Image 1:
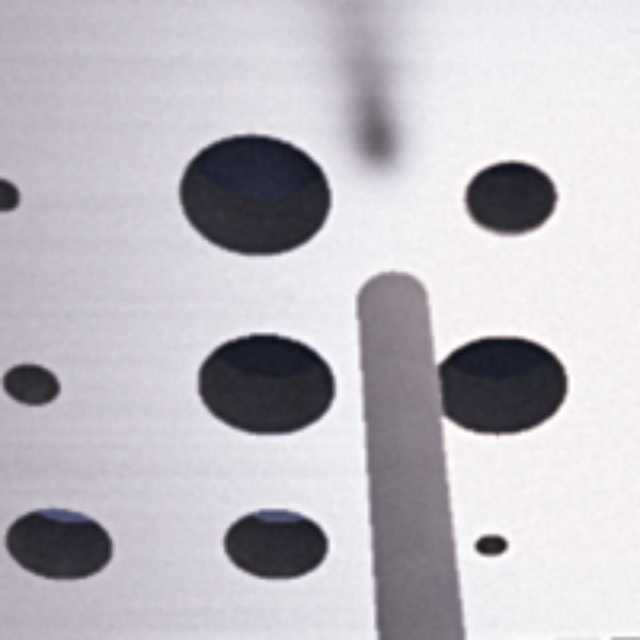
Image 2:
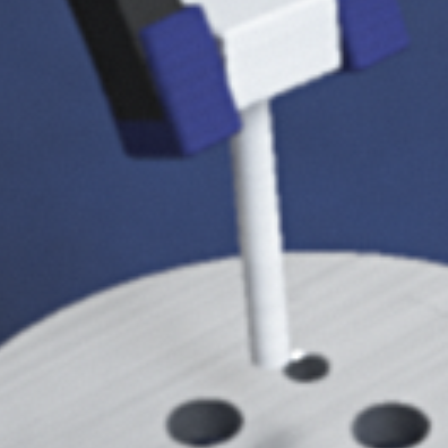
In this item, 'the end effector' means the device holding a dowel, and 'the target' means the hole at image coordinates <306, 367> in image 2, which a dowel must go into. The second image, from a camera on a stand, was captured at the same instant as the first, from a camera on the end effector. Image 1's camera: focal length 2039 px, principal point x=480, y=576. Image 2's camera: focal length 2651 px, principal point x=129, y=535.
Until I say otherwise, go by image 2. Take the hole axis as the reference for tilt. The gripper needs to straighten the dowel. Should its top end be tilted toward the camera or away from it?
toward
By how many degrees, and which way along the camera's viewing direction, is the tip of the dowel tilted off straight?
6° toward the camera
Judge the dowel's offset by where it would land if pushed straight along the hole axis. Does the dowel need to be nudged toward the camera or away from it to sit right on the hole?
Away from it
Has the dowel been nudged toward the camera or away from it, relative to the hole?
Toward it
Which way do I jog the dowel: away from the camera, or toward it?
away
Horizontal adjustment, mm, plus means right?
4.6 mm
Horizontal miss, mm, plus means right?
-4.6 mm
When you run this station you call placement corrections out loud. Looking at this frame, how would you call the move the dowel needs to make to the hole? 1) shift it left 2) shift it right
2
